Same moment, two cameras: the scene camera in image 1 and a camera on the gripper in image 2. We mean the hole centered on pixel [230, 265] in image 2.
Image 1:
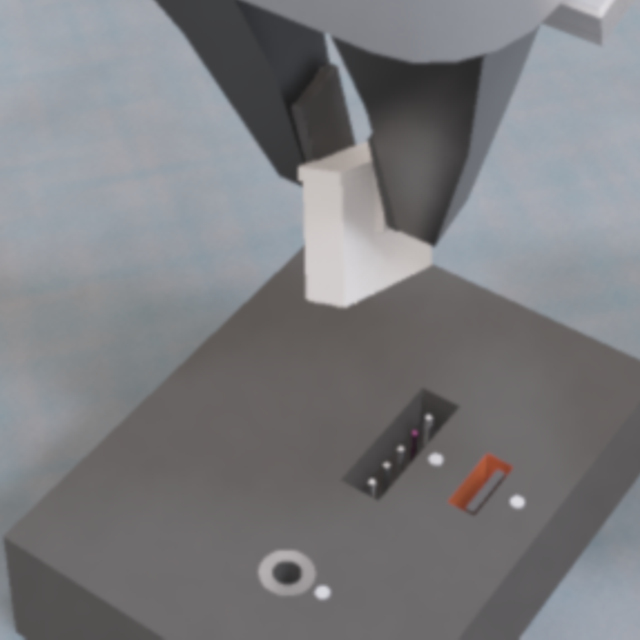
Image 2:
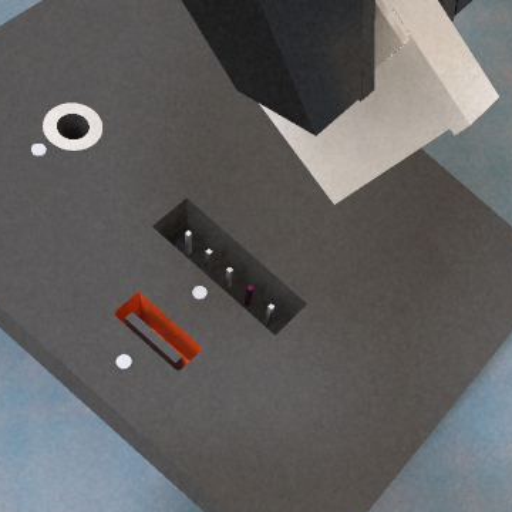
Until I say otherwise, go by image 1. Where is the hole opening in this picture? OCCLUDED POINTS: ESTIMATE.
[401, 442]
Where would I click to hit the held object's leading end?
[370, 283]
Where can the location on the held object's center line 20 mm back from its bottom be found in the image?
[367, 154]
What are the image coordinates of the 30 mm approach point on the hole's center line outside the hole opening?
[410, 306]
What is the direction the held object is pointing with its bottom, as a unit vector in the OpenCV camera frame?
[0.05, 0.98, 0.20]
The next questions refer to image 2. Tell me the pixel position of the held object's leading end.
[283, 103]
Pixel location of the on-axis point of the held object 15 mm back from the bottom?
[369, 25]
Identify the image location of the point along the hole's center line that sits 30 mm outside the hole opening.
[244, 149]
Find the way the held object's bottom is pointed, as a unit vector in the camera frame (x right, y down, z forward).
[-0.64, 0.26, 0.72]
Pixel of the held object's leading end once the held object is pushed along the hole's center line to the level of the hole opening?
[258, 234]
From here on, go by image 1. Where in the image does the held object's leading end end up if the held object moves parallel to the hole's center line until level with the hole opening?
[363, 426]
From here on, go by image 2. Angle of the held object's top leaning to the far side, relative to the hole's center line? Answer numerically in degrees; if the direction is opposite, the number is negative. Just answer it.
2
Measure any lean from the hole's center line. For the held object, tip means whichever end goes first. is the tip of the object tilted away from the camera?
no
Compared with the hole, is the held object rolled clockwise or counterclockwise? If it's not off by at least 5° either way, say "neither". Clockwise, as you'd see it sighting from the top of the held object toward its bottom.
neither
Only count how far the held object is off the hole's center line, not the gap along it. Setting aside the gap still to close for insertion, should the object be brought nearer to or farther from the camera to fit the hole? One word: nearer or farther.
nearer
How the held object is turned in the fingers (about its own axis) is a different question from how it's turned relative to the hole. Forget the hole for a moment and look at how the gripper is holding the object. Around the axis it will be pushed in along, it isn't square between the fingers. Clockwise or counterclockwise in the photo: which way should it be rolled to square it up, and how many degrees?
counterclockwise, 3 degrees
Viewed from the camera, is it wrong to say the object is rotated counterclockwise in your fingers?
Yes
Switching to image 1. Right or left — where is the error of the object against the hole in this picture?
Left
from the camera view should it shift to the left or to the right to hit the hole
to the right
